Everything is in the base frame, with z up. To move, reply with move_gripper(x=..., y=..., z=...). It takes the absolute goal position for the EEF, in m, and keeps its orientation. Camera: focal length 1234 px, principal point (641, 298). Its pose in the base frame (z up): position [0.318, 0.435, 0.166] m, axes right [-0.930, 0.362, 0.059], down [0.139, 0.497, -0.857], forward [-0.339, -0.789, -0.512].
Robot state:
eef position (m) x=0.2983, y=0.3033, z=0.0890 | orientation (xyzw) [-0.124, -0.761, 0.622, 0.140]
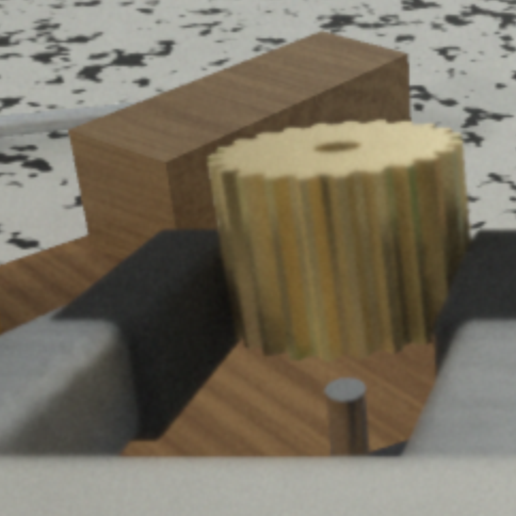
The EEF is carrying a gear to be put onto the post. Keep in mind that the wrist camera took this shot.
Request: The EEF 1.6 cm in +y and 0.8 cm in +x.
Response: move_gripper(x=0.3063, y=0.3193, z=0.0890)
